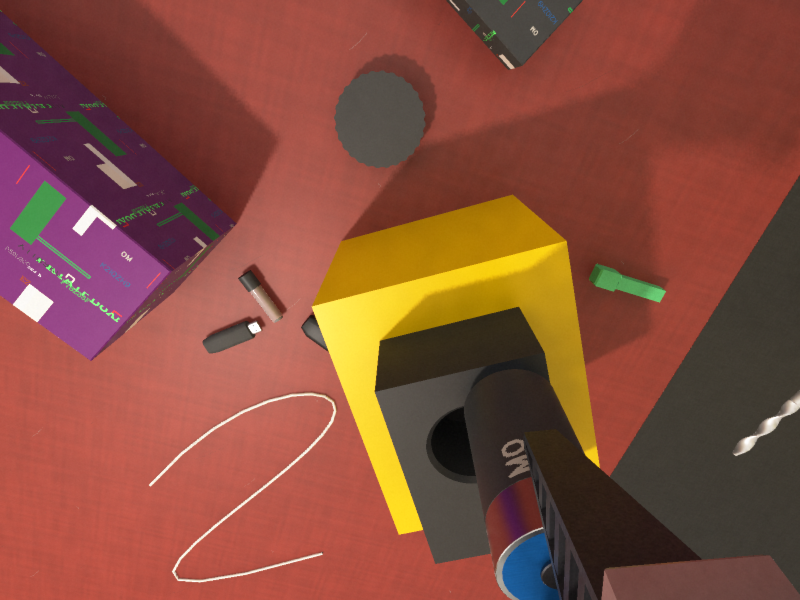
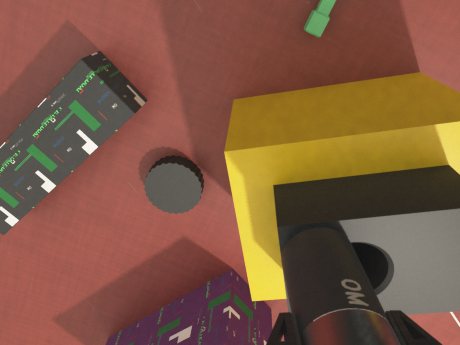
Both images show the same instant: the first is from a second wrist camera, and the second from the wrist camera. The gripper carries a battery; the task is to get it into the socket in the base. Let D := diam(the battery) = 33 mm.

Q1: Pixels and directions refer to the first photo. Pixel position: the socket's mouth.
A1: x=475, y=445

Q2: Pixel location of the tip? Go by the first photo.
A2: x=509, y=406

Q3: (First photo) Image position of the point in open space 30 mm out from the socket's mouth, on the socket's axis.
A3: x=488, y=507

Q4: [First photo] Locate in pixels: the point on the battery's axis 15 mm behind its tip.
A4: x=519, y=436

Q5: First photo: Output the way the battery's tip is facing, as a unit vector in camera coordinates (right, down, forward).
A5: [-0.01, -0.45, 0.90]

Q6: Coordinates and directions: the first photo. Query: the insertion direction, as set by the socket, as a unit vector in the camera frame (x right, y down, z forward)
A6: [0.01, -0.39, 0.92]

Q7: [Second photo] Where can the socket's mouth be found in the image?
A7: x=353, y=273

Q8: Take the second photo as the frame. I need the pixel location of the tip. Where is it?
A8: x=316, y=256

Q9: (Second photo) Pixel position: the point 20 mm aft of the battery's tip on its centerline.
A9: x=327, y=288

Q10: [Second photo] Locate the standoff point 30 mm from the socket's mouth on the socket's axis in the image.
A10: x=370, y=324

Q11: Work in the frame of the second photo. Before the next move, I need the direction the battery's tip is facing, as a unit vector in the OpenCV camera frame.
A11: [-0.01, -0.45, 0.90]

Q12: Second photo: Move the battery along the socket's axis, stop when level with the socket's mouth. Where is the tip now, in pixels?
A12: x=315, y=251

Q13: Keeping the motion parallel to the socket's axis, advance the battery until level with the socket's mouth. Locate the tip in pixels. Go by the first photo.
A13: x=507, y=400

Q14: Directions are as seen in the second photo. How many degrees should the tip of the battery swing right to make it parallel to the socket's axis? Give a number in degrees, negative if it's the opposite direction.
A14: +4

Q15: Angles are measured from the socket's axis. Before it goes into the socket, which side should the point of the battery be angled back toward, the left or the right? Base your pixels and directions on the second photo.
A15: It should be angled back toward the right.

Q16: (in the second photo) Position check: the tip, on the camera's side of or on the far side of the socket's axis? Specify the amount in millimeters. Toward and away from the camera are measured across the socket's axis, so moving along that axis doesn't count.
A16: 18 mm to the camera's side

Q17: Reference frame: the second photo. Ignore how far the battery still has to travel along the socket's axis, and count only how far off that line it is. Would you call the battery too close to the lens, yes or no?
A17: Yes

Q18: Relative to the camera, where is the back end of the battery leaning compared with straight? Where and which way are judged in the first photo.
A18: Away from the camera
